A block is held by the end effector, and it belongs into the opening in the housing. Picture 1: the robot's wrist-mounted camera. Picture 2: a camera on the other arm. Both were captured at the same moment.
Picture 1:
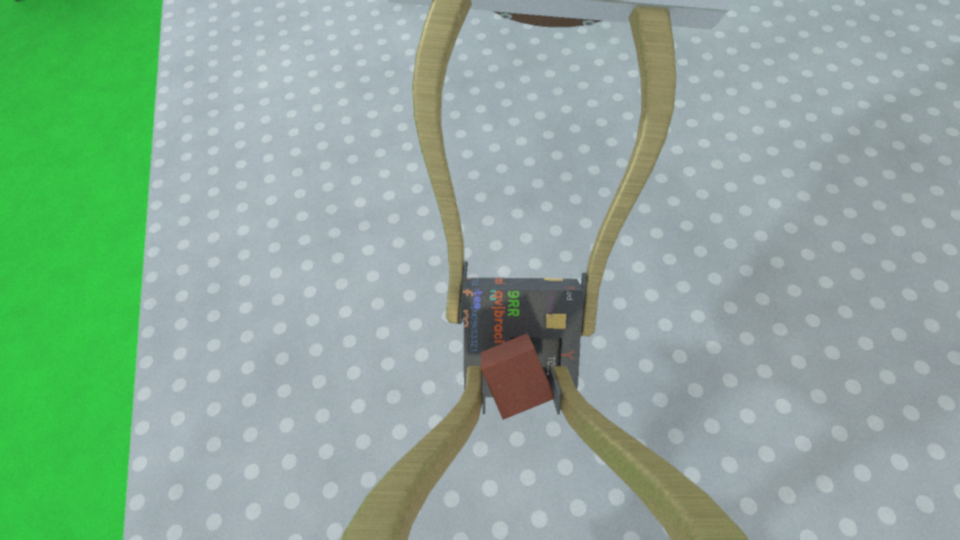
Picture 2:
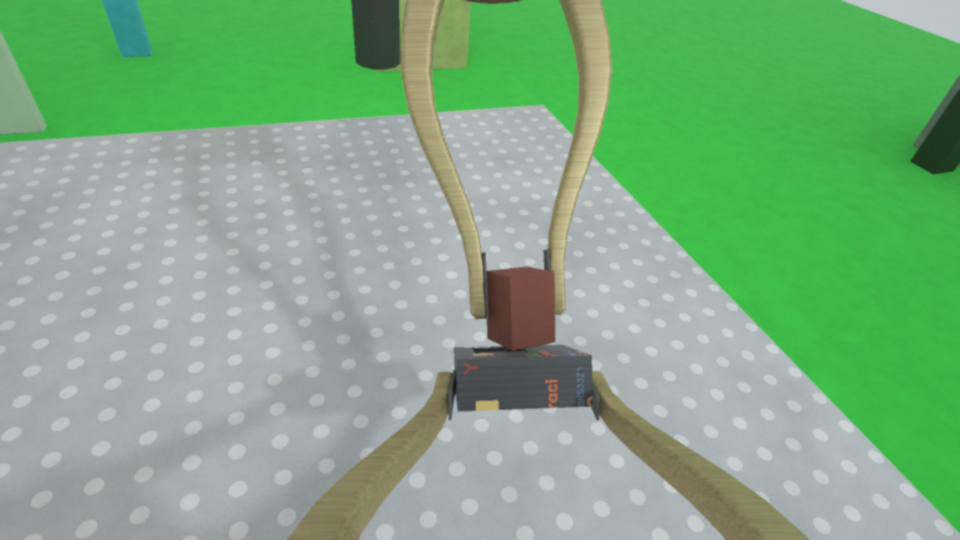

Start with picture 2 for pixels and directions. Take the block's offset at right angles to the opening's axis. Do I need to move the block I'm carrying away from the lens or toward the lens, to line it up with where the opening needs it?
I need to move it toward the lens.
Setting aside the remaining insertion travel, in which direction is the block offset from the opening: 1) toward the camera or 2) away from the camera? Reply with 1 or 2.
2
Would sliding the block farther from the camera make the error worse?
Yes
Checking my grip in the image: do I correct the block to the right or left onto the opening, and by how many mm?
Left, 7.9 mm
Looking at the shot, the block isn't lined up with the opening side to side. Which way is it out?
Right
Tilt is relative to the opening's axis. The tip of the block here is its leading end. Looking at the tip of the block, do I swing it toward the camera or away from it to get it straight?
Toward
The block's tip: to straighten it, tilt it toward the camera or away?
Toward, by 11°.
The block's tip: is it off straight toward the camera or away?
Away, by 11°.
